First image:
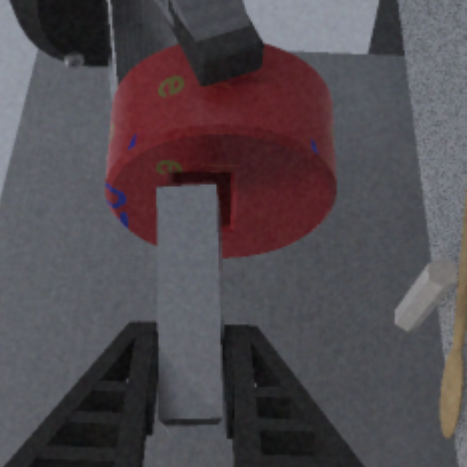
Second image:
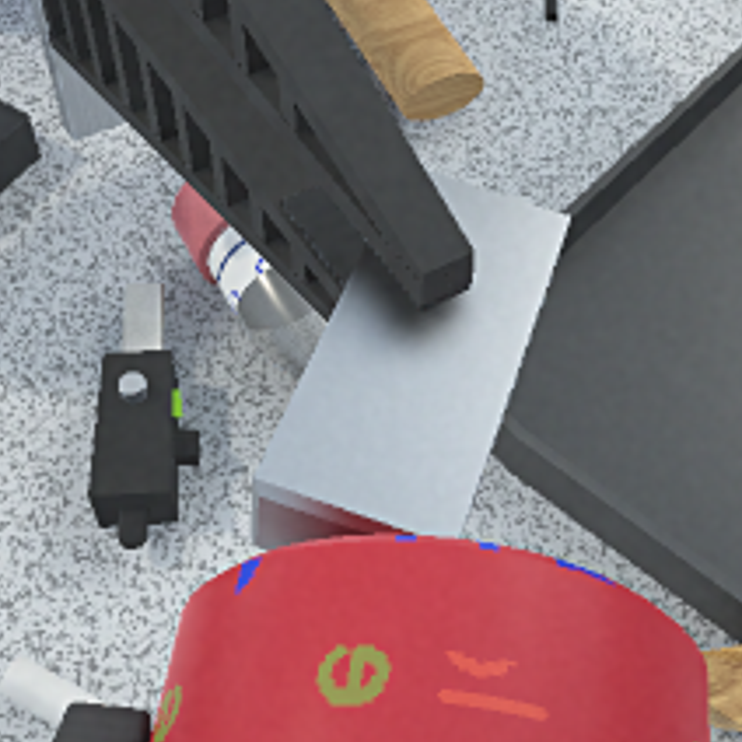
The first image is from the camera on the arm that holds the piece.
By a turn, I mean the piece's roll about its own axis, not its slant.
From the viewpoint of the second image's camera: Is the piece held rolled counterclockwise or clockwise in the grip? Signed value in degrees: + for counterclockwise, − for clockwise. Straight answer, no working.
-5
